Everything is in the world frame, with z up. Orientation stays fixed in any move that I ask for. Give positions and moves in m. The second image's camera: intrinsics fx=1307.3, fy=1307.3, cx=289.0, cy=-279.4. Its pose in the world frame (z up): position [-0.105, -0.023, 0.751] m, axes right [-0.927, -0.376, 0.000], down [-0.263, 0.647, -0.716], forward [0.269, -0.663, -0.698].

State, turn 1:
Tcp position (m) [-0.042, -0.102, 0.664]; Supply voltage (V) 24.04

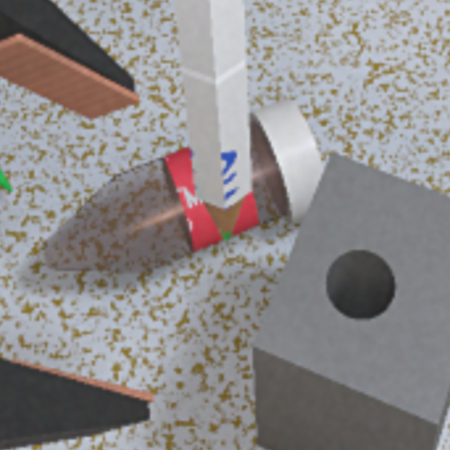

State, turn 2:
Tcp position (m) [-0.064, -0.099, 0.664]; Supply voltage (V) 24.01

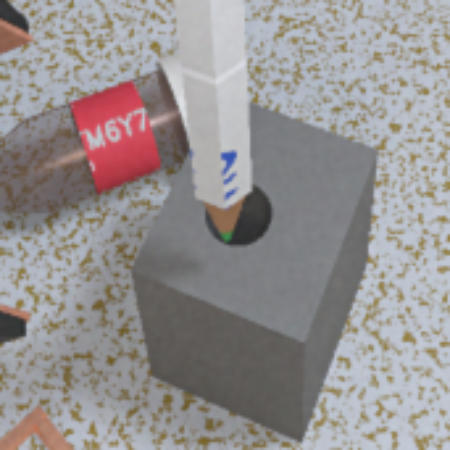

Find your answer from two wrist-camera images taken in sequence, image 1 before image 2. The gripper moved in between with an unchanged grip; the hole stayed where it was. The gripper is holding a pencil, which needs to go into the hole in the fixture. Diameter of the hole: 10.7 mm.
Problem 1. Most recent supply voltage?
24.01 V

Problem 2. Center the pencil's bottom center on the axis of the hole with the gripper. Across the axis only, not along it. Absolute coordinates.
[-0.062, -0.107, 0.664]
